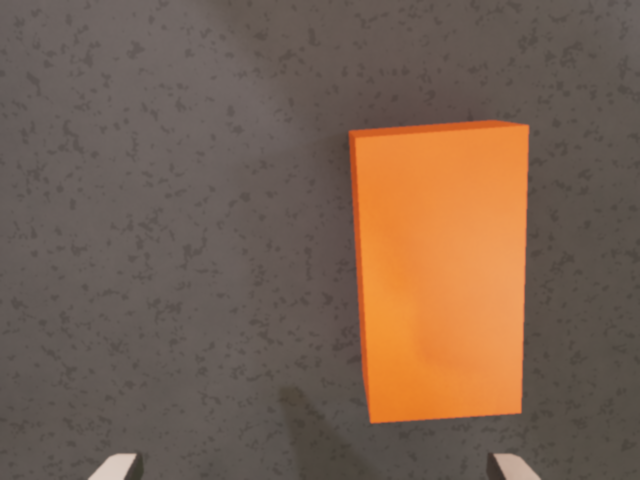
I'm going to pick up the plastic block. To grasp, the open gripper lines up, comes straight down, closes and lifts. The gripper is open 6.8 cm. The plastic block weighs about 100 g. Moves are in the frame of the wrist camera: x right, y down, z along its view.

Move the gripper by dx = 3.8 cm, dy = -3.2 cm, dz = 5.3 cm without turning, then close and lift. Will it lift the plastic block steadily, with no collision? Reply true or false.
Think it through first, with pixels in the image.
Open fingertips: (330, 278) and (559, 279)
Their height above the table: 2.2 cm
Way in: clear.
The fingers overlap it by 0.7 cm from their tips.
Width at the pads: 4.5 cm
Once gripped, the pads press on it about 5° from head-on.
Weight: about 100 g
Center of mass: (433, 269), 0.1 cm horizontally from the middle of where it's gripped
The pads can hold that.
Answer: true
